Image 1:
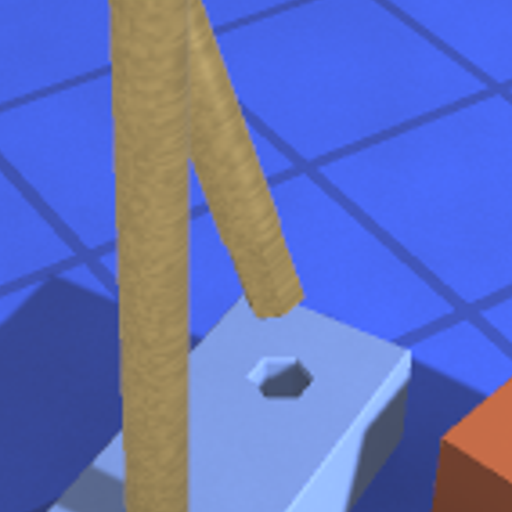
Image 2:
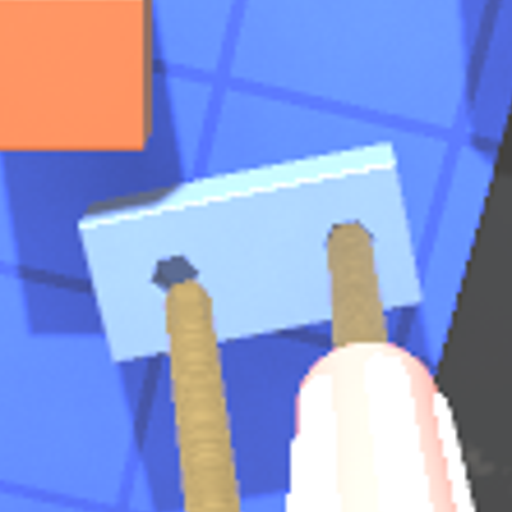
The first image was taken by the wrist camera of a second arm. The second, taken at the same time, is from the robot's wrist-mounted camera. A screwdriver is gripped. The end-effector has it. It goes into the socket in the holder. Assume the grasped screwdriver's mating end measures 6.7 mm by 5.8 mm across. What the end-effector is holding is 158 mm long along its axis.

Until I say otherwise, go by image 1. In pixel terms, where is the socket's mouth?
(280, 377)
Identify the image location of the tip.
(277, 303)
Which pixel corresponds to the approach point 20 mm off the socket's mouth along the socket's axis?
(286, 248)
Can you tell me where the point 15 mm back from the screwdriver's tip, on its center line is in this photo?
(236, 192)
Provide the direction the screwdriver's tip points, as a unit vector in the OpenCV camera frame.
[0.30, 0.82, 0.49]
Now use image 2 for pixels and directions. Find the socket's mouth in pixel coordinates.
(175, 278)
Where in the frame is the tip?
(187, 297)
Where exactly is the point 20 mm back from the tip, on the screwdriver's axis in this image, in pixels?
(197, 382)
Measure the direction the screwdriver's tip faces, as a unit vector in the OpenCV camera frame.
[-0.11, -0.66, 0.75]
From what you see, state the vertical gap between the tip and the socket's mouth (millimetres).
14
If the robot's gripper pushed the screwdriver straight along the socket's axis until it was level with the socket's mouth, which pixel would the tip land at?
(192, 270)
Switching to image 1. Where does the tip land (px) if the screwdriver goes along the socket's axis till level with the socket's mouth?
(273, 394)
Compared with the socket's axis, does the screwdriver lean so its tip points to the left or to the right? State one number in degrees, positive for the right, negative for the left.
19
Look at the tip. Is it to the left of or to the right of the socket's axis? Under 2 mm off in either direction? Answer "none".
none
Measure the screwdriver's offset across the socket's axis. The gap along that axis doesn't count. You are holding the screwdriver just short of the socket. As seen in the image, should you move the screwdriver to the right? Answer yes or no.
Yes
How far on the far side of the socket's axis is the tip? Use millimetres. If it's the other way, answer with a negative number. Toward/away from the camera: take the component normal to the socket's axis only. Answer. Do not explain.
-3
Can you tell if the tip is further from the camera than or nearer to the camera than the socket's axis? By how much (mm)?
3 mm nearer
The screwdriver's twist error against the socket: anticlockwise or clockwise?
The twist error is clockwise.
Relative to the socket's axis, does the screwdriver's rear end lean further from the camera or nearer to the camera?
Further
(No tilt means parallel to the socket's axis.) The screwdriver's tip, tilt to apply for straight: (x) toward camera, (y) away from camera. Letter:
y
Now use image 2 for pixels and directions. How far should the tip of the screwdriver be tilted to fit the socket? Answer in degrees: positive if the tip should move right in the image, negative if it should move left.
+11°
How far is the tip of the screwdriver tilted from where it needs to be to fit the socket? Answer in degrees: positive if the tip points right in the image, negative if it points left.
-11°
